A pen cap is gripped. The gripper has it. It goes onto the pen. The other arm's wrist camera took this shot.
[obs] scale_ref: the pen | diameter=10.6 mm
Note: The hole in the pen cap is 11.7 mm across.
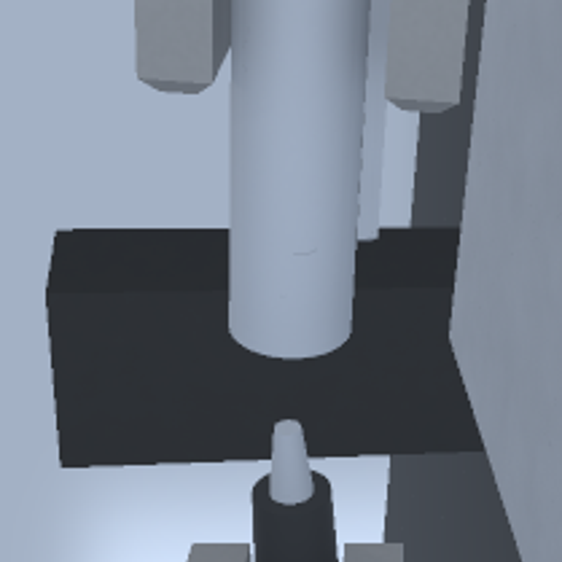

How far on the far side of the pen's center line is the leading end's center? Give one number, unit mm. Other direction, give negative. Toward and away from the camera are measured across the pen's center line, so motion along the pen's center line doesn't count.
6
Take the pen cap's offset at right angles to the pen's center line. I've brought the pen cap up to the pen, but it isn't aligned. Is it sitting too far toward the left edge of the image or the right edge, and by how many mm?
The right edge, 1 mm
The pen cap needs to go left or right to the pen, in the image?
Left
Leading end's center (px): [290, 328]
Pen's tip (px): [287, 427]
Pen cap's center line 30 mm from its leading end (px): [298, 84]
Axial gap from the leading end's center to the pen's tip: 10 mm
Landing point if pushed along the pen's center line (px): [294, 398]
